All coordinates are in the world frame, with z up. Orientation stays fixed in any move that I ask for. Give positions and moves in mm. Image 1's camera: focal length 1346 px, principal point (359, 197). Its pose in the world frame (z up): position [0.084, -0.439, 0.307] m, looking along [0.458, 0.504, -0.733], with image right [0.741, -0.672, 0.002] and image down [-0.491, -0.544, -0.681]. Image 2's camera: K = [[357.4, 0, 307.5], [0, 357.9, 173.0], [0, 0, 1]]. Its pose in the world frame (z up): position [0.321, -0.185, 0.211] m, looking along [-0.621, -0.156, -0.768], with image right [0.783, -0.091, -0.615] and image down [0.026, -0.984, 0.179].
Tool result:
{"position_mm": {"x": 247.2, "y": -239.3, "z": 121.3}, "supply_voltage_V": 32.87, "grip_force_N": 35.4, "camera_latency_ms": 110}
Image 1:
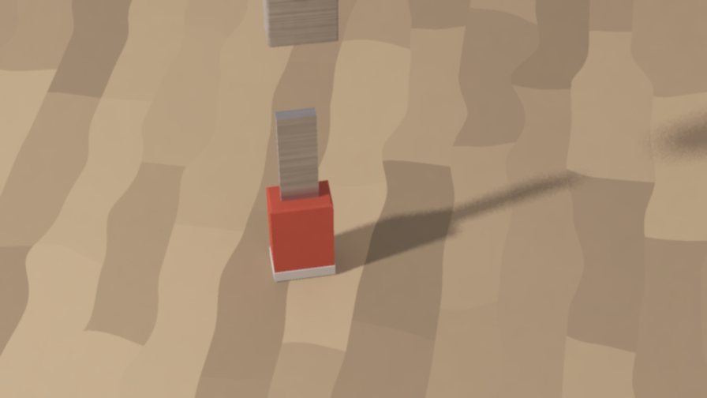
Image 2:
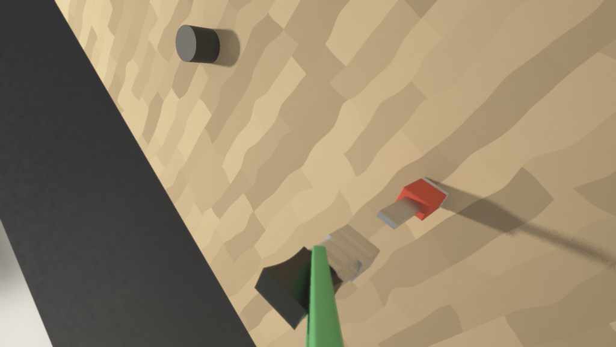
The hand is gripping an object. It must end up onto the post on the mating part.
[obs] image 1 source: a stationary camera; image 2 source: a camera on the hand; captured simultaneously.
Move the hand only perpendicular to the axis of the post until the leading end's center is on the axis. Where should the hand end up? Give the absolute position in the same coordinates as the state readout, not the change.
{"x": 246.1, "y": -237.0, "z": 121.3}
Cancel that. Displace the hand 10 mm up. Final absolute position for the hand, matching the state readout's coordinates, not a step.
{"x": 247.2, "y": -239.3, "z": 131.3}
